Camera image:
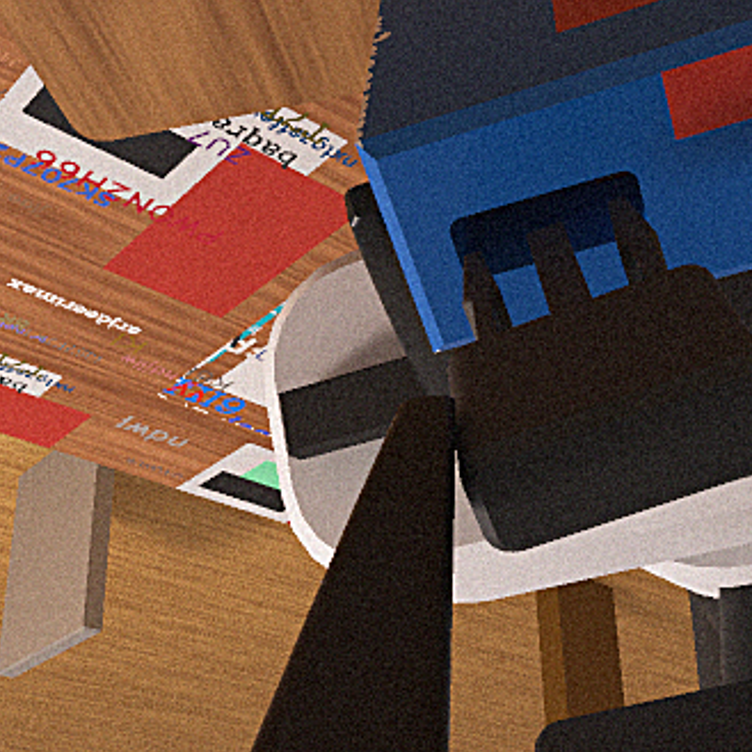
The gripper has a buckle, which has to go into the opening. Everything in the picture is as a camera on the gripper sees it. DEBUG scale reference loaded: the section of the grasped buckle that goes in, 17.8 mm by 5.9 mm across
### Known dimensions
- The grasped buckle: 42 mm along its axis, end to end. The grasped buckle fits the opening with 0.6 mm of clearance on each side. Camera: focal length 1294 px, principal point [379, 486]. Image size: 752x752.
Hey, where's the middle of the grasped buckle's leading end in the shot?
[552, 254]

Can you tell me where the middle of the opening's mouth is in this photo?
[548, 226]

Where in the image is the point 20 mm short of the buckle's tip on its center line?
[581, 336]

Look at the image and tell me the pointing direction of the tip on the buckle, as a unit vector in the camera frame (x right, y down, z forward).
[0.00, -0.49, 0.87]

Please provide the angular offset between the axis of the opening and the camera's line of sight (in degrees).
27

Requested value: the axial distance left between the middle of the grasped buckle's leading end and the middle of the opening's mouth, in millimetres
7.2

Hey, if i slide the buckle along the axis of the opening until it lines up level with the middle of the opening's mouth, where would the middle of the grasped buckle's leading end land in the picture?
[549, 219]

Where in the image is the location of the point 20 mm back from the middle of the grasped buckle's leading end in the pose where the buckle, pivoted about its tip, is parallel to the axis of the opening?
[563, 369]

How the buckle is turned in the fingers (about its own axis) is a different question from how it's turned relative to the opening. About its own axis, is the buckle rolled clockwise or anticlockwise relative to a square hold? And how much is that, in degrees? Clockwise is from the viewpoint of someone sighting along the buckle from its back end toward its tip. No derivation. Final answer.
21 degrees anticlockwise

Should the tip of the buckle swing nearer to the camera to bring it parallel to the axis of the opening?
yes

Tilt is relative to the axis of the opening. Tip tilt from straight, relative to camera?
8° away from the camera.

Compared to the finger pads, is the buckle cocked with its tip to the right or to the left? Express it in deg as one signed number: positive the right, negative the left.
-4

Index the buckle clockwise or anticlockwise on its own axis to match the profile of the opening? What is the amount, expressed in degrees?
3 degrees clockwise

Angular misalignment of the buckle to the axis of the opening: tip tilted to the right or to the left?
left

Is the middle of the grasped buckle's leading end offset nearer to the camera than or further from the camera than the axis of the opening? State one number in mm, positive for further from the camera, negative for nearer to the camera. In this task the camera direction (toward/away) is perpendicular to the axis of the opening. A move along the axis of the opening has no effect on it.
-0.8
